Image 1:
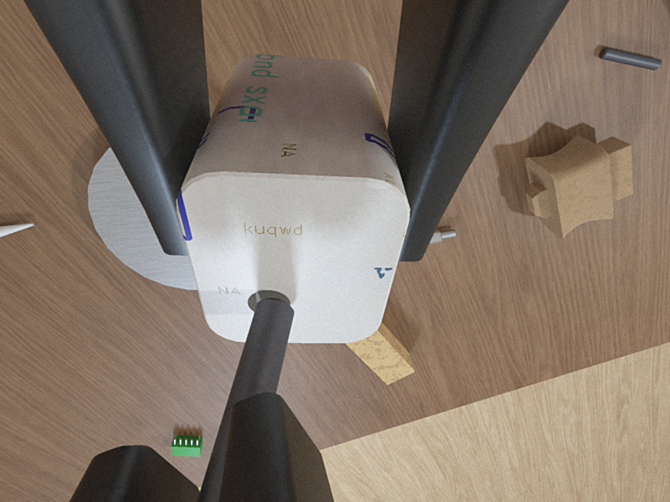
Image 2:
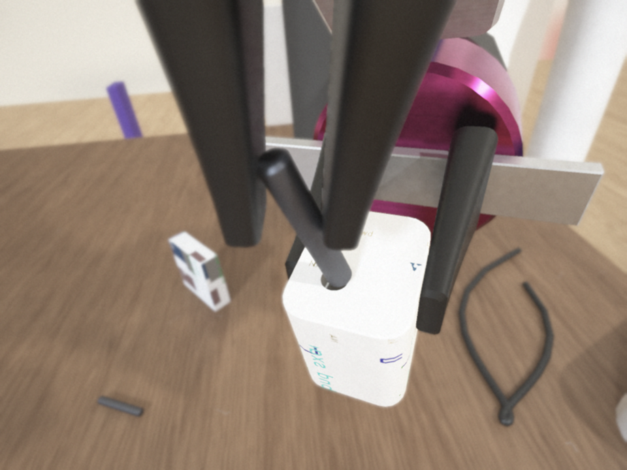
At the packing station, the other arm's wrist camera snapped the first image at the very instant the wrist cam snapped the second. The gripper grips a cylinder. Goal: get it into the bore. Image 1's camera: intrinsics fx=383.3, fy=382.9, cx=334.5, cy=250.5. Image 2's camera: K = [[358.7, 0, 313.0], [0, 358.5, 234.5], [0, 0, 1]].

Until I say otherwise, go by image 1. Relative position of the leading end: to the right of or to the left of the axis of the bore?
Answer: Right
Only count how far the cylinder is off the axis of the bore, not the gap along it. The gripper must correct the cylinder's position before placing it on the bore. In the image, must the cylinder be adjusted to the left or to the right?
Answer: To the left
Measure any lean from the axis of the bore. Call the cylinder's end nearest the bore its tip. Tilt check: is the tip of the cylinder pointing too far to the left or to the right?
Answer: right
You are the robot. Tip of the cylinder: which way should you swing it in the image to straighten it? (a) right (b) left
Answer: b
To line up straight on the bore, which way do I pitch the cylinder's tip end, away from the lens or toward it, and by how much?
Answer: Away from the lens, 9.7°
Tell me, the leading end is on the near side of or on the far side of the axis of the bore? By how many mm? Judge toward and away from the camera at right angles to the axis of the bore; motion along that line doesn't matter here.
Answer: 0 mm
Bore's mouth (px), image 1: x=269, y=303
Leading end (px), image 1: x=276, y=305
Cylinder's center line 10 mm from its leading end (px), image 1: x=258, y=373
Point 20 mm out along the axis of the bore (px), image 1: x=253, y=449
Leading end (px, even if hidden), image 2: x=340, y=276
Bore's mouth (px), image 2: x=334, y=278
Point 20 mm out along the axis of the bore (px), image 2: x=323, y=211
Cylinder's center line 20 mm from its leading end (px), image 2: x=306, y=219
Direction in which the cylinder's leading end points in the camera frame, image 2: [0.35, 0.58, 0.74]
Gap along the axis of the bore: 1 mm
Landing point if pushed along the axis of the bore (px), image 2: x=340, y=278
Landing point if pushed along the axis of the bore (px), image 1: x=276, y=302
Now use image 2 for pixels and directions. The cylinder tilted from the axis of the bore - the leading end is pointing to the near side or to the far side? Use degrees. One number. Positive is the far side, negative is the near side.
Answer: 3.9
